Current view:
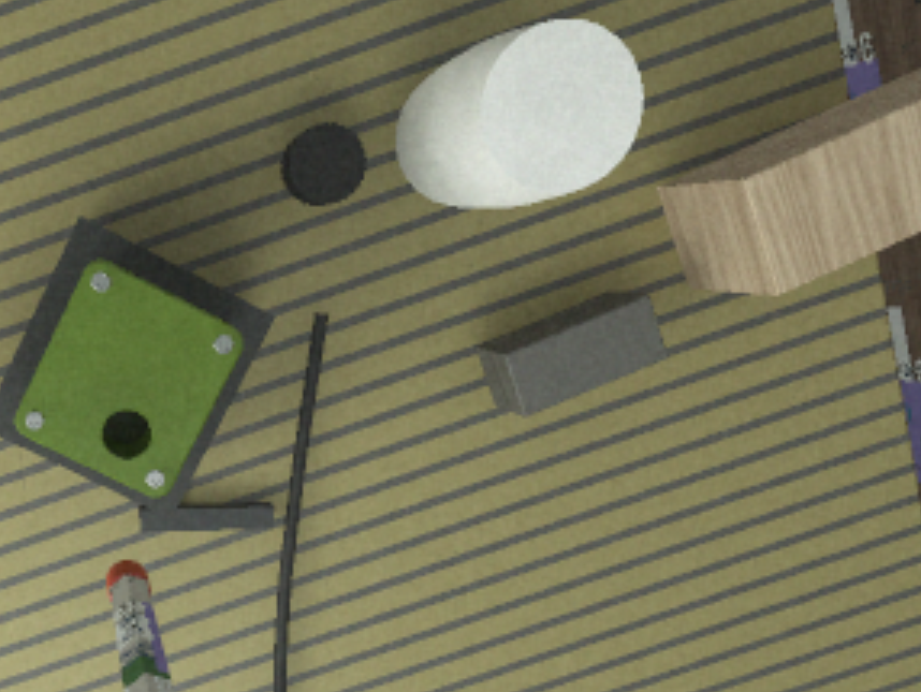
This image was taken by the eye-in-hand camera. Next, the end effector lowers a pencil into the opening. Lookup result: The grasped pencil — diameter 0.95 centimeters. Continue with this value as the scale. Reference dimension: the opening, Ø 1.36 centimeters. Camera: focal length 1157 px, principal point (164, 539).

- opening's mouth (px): (127, 434)
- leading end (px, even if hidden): (126, 578)
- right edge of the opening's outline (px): (151, 434)
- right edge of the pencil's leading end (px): (143, 578)
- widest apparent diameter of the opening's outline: 49 px
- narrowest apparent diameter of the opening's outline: 48 px
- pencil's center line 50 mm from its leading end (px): (142, 658)
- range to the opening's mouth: 32.3 cm
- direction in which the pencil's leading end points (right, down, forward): [-0.09, -0.27, 0.96]
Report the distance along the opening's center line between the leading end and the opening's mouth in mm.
Unclear from nearly end-on: about 45 to 79 mm. A side view would settle it.
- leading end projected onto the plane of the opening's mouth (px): (122, 513)
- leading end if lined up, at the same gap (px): (132, 481)
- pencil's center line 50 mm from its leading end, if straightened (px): (132, 654)
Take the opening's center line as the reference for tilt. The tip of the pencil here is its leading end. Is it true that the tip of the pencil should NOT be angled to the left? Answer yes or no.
yes
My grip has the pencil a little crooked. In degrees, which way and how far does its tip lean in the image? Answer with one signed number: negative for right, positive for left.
2°
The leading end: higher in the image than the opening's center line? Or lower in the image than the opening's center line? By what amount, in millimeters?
lower, 22.5 mm
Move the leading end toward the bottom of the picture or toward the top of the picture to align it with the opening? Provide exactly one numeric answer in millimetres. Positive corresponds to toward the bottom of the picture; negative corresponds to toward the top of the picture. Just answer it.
-22.5
